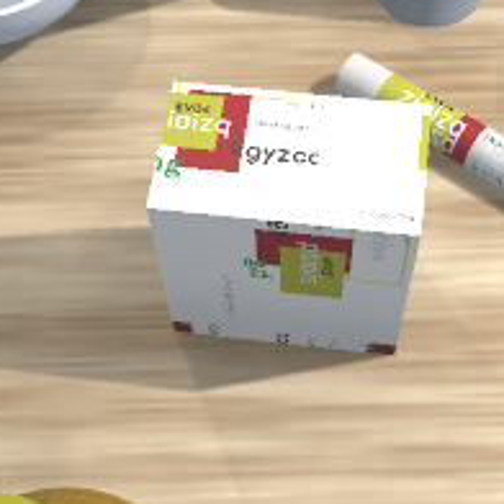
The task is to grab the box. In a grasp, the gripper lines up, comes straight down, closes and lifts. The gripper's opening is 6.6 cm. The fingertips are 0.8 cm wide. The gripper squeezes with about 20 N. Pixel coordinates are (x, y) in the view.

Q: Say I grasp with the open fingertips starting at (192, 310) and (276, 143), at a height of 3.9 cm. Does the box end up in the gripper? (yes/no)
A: yes
